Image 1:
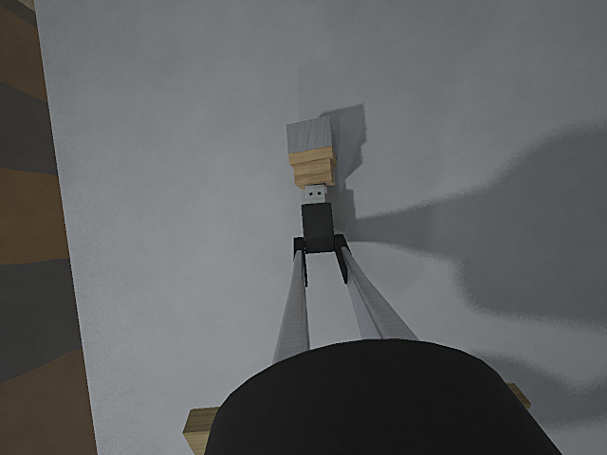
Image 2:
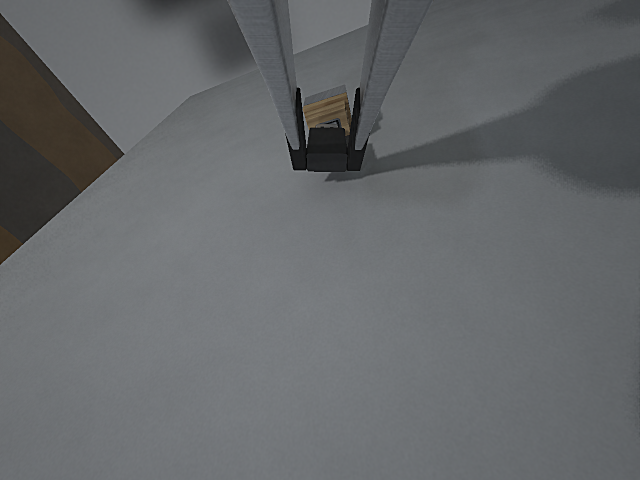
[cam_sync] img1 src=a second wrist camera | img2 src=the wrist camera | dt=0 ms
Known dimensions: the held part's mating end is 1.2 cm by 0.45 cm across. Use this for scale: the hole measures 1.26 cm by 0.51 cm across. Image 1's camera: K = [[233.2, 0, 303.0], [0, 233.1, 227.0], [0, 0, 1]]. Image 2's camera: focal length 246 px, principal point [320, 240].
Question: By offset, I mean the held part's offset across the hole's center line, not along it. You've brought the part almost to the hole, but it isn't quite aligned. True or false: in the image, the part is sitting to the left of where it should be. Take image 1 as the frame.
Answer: True
